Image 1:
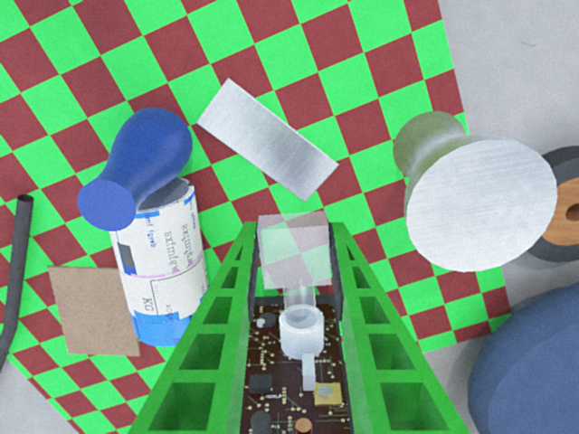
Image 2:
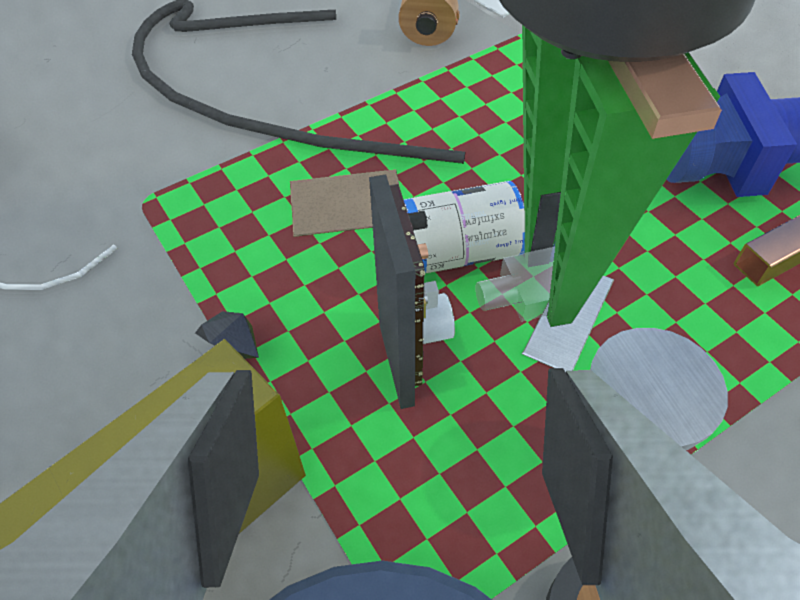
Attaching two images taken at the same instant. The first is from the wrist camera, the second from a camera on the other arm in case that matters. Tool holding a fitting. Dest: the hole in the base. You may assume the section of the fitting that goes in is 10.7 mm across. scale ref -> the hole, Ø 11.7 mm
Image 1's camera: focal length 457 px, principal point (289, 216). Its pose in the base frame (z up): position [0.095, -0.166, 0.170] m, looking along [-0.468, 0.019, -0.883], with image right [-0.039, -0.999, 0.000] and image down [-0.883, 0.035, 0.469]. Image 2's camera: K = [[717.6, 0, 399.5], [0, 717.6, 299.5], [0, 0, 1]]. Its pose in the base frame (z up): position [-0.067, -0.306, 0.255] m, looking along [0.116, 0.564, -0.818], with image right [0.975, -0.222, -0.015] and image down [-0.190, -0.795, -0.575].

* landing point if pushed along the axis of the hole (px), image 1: (301, 331)
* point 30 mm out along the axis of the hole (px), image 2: (526, 299)
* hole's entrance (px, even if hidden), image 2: (449, 315)
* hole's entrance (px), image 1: (301, 317)
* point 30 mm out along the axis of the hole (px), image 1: (299, 250)
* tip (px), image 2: (480, 296)
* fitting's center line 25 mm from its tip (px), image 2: (544, 282)
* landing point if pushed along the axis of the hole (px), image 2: (449, 302)
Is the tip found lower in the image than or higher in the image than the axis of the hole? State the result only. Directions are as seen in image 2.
higher
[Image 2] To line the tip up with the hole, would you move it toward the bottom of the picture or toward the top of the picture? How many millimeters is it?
down, 4.5 mm
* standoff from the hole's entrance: 11.4 mm
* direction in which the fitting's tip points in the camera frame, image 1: [0.08, 0.89, 0.45]
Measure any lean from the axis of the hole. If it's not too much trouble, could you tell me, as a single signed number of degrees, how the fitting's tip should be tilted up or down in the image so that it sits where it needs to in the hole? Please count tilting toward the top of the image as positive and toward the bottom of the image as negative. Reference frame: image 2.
+1.5°
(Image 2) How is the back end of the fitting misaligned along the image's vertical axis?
Tilted up
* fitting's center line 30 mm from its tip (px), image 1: (293, 232)
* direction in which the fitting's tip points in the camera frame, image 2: [-0.96, 0.21, -0.16]
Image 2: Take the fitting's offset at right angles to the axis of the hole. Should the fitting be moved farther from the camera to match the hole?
Yes
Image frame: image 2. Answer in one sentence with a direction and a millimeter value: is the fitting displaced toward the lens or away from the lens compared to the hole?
It is displaced 6.4 mm toward the lens.
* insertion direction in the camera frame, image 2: [-0.97, 0.19, -0.12]
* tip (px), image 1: (300, 307)
